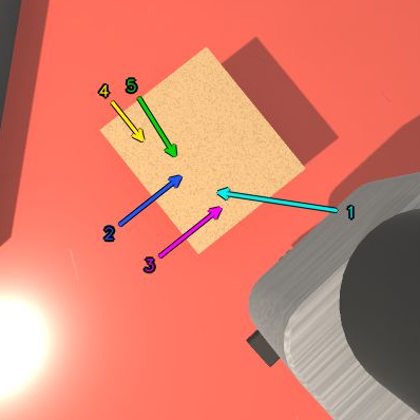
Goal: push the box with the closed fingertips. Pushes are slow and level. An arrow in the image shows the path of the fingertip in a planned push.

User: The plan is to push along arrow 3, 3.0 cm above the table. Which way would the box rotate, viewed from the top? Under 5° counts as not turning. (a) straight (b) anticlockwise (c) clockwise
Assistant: b
